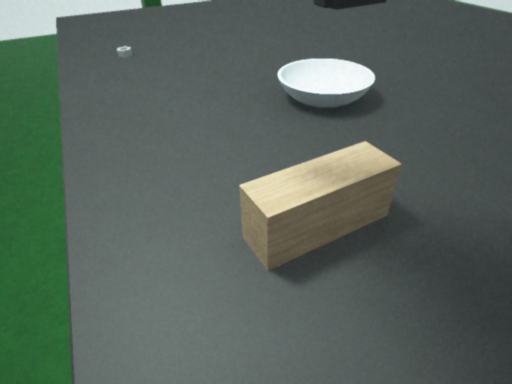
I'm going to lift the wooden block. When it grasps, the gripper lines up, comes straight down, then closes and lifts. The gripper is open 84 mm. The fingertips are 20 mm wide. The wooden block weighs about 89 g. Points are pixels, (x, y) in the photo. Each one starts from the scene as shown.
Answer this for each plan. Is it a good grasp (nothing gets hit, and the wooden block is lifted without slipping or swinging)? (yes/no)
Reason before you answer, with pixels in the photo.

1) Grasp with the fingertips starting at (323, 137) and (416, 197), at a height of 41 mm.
Way in: clear.
The fingers overlap it by 3 mm from their tips.
Width at the pads: 33 mm
Once gripped, the pads press on it head-on.
Weight: about 89 g
Center of mass: (319, 201), 34 mm horizontally from the middle of where it's gripped
The pads can hold that.
Answer: yes

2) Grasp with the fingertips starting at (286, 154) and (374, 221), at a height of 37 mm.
Way in: clear.
The fingers overlap it by 7 mm from their tips.
Width at the pads: 34 mm
Once gripped, the pads press on it head-on.
Weight: about 89 g
Center of mass: (319, 201), 1 mm horizontally from the middle of where it's gripped
The pads can hold that.
Answer: yes

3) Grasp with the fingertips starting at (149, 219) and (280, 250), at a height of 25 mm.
Way in: clear.
The fingers overlap it by 19 mm from their tips.
They only catch its edge, so the first finger pushes it aside.
Answer: no

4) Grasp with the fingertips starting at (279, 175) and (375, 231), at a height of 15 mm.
Way in: clear.
The fingers overlap it by 30 mm from their tips.
Width at the pads: 36 mm
Once gripped, the pads press on it about 5° from head-on.
Weight: about 89 g
Center of mass: (319, 201), 10 mm horizontally from the middle of where it's gripped
The pads can hold that.
Answer: yes

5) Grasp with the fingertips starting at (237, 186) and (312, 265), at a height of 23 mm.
Way in: clear.
The fingers overlap it by 21 mm from their tips.
Width at the pads: 33 mm
Once gripped, the pads press on it head-on.
Weight: about 89 g
Center of mass: (319, 201), 39 mm horizontally from the middle of where it's gripped
The pads can hold that.
Answer: yes
